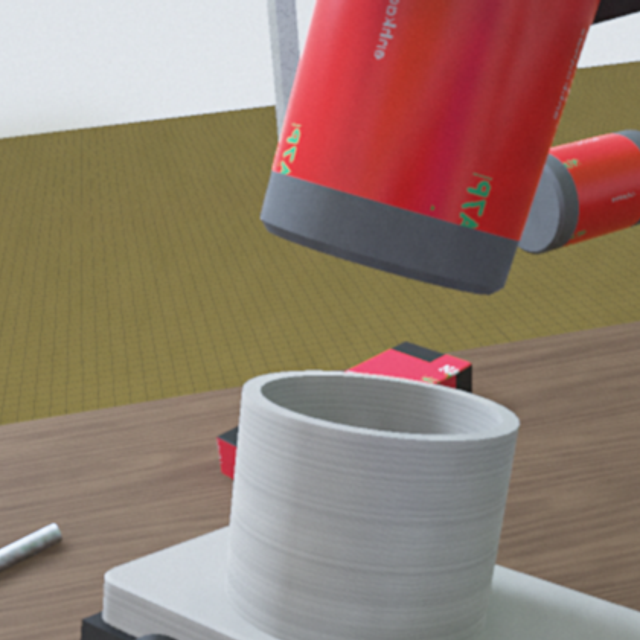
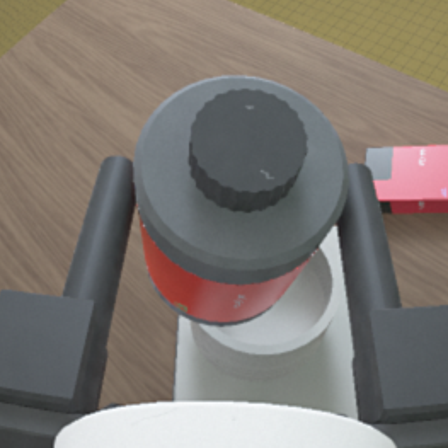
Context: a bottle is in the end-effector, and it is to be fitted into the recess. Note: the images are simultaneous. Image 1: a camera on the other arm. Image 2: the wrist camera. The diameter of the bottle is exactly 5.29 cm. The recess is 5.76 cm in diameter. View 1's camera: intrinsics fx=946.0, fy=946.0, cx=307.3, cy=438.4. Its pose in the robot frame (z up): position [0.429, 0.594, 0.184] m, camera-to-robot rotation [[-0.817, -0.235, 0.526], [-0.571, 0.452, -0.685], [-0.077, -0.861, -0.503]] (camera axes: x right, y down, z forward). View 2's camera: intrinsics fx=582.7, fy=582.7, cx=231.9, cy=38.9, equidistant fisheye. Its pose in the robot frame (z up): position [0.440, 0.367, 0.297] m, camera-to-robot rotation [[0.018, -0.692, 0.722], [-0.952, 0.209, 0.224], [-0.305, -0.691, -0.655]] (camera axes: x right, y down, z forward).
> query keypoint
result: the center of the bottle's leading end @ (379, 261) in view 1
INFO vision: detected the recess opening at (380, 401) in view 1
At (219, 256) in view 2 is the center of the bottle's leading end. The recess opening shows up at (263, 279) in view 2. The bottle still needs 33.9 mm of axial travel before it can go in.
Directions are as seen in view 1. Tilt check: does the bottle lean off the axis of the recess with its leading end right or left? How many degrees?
9° left
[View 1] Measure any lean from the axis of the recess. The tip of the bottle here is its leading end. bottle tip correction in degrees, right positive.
9
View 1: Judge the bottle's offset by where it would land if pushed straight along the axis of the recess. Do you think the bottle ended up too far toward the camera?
Yes
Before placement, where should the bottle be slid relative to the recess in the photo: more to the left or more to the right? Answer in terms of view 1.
It should be slid more to the right.
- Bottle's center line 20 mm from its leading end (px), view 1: (407, 165)
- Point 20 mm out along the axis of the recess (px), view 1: (391, 318)
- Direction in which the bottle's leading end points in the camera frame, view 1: [-0.27, 0.93, 0.26]
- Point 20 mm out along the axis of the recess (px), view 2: (266, 260)
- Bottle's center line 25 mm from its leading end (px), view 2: (225, 234)
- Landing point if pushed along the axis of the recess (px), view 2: (220, 290)
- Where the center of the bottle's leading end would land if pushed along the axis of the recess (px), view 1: (359, 416)
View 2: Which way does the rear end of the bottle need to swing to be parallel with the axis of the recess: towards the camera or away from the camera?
Away
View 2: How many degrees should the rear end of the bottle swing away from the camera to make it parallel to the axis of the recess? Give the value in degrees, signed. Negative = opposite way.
8
